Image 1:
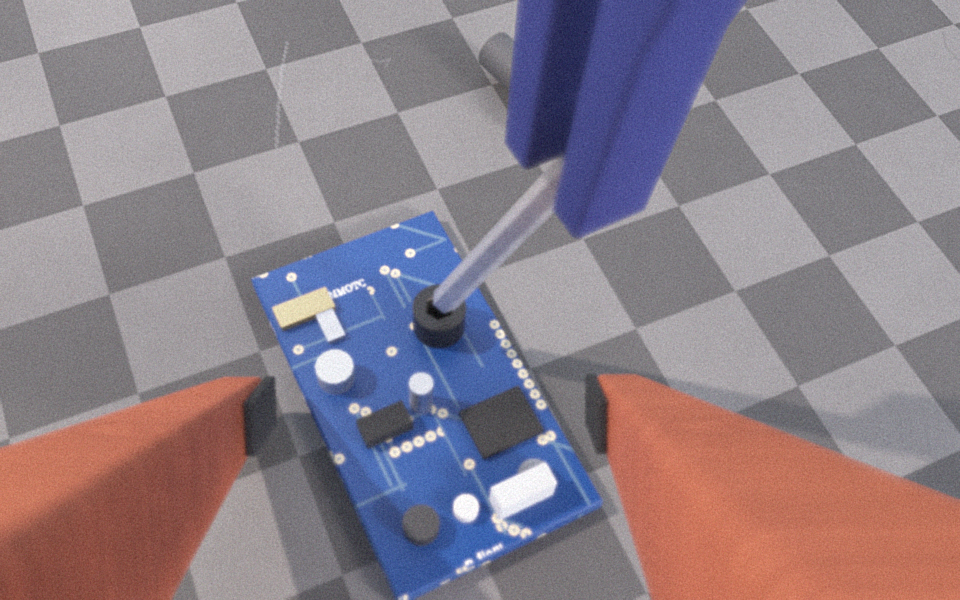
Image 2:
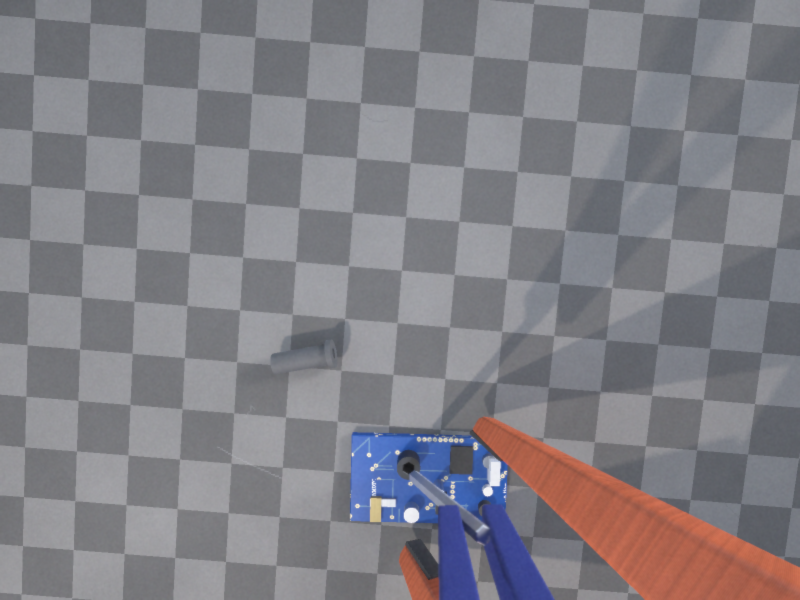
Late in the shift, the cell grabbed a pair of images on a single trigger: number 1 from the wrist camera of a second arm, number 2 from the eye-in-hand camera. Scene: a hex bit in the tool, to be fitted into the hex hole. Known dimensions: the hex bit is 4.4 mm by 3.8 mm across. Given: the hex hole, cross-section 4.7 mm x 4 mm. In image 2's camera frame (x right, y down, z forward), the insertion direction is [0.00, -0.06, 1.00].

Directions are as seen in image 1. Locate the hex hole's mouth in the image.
[439, 307]

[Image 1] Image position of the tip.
[444, 301]

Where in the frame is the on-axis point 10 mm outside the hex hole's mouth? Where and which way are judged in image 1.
[440, 274]

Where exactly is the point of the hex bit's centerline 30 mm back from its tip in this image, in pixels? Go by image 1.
[523, 219]

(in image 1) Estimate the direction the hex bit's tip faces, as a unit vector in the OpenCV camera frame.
[-0.38, 0.36, 0.85]

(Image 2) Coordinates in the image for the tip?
[414, 476]

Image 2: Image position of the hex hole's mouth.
[408, 468]

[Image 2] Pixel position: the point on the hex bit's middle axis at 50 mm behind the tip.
[473, 526]

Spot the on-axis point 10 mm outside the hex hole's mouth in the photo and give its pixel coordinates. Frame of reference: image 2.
[408, 482]

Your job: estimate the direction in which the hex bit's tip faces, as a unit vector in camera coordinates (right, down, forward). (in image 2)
[-0.27, 0.18, 0.95]

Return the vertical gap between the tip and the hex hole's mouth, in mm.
5 mm

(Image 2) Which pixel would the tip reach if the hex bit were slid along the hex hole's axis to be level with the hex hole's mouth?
[414, 469]

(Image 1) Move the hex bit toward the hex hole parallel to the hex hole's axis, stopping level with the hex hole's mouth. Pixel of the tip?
[443, 317]

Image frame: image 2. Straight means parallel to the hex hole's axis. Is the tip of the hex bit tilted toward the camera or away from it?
away

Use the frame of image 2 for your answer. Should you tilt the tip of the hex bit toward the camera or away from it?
toward

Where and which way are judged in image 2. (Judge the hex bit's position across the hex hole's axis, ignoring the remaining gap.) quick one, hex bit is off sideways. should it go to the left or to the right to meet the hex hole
to the left

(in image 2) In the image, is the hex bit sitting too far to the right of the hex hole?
Yes

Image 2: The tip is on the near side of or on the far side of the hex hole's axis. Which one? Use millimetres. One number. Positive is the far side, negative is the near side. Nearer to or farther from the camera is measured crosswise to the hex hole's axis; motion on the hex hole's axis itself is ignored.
0

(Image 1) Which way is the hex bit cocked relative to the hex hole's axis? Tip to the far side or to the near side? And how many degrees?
Far side, 8°
